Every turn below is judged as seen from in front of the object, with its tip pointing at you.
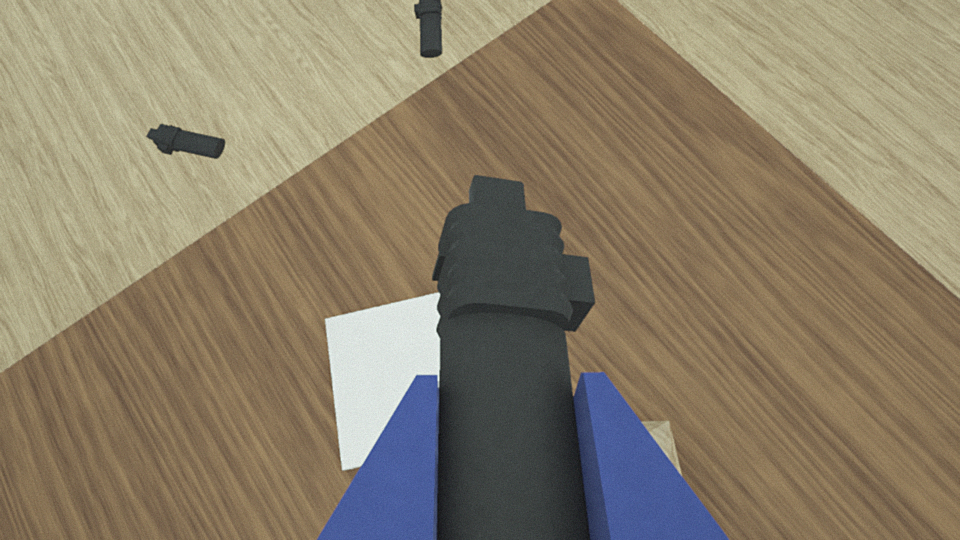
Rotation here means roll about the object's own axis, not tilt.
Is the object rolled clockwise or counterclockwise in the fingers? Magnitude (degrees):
12.1 deg counterclockwise
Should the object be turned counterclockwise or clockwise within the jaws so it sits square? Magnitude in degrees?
12.1 deg clockwise
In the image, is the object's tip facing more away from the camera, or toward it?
away
